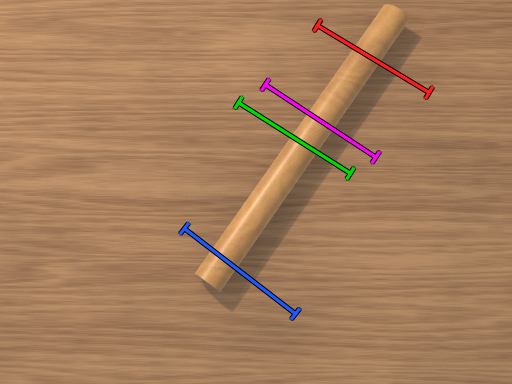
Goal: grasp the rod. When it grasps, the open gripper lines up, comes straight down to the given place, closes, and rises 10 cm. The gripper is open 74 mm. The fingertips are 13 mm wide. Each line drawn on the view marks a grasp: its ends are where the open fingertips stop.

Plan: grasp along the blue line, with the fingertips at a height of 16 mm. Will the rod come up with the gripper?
No.
